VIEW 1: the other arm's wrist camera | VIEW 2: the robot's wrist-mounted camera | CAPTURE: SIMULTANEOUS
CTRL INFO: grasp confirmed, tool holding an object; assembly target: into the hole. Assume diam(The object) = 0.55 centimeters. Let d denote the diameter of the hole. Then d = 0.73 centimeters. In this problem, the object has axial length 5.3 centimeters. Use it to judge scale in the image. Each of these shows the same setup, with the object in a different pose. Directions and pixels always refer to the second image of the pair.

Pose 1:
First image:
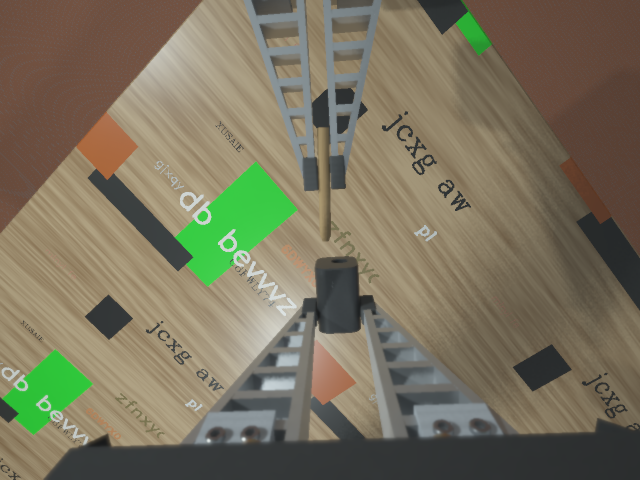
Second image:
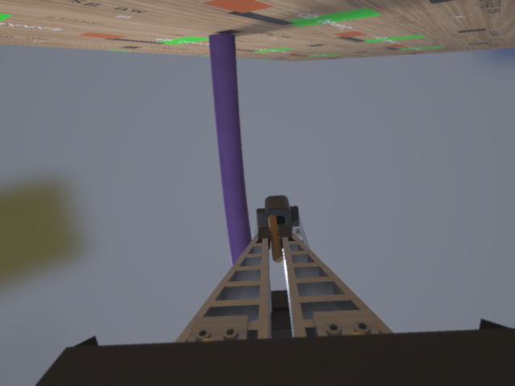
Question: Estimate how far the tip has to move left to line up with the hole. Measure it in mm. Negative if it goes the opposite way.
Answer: -6
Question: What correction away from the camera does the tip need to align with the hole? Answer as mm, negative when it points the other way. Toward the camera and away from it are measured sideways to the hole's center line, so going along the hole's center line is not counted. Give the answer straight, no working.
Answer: 7
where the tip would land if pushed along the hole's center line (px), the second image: (271, 212)

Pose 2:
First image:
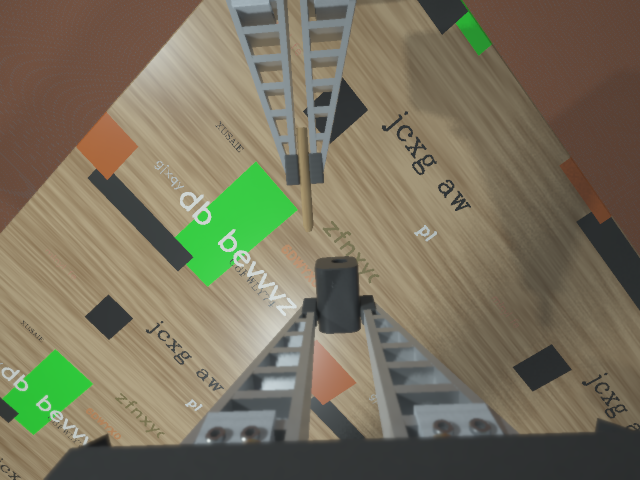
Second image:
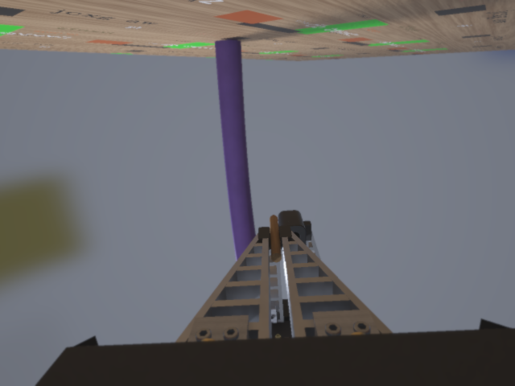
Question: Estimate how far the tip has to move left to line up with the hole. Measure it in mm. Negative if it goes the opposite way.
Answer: -13
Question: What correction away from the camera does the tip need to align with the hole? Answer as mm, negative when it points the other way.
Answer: 23
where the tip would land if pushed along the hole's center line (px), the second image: (273, 210)
